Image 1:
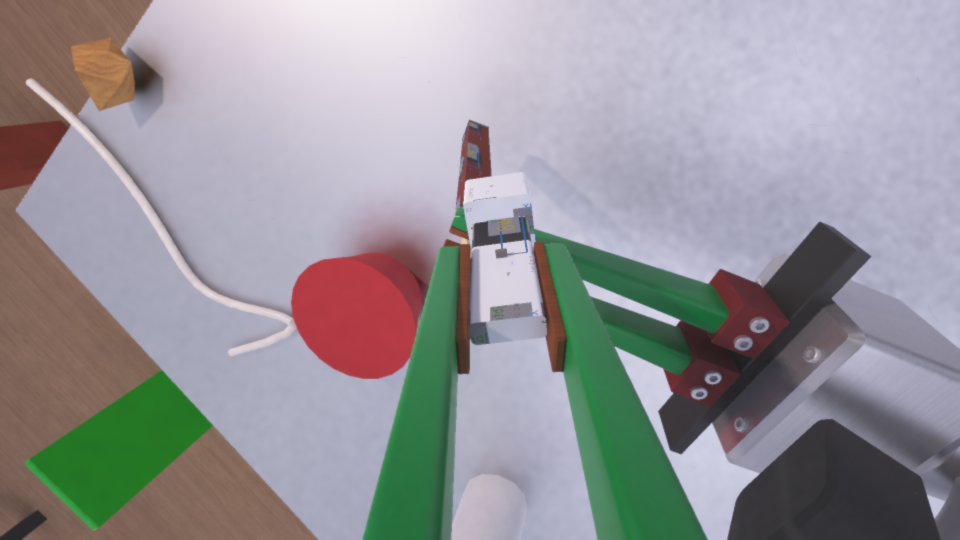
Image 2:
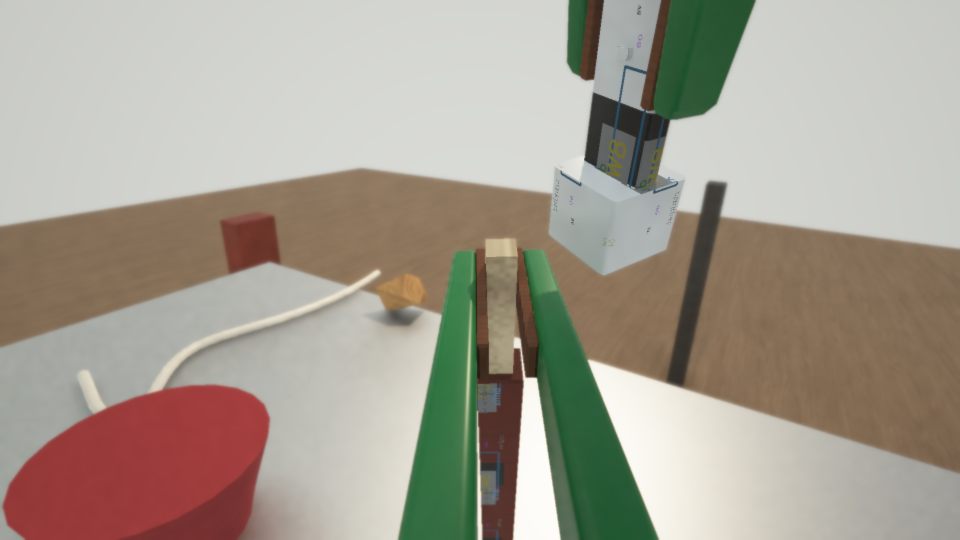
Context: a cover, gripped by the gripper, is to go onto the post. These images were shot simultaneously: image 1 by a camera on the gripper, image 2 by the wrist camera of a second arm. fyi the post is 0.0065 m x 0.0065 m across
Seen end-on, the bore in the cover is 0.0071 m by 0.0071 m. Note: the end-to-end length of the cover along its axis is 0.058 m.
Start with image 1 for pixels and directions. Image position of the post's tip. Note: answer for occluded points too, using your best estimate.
(472, 260)
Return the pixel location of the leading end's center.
(498, 203)
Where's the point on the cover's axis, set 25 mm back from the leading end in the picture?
(501, 244)
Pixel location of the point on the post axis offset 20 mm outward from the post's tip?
(472, 296)
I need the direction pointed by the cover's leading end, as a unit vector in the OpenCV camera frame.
[0.01, -0.54, 0.84]
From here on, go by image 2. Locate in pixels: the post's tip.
(501, 247)
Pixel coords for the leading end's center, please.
(605, 241)
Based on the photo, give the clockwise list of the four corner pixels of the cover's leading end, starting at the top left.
(546, 233), (608, 211), (668, 249), (602, 277)
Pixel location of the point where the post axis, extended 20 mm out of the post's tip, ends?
(502, 158)
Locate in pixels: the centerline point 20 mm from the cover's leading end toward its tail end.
(621, 150)
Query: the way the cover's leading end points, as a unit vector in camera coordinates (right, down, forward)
[0.02, 0.79, 0.61]
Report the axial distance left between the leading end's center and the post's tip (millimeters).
1.2 mm
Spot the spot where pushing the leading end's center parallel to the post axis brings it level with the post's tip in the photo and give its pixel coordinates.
(605, 246)
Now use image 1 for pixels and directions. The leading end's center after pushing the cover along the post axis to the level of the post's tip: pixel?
(498, 202)
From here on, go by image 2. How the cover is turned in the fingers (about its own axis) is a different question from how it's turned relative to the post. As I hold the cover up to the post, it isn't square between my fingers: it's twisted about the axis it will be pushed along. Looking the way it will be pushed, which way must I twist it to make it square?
Clockwise
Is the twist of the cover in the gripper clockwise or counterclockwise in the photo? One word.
counterclockwise
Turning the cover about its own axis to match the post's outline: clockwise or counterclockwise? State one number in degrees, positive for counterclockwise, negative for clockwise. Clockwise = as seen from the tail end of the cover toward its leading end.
-29.3
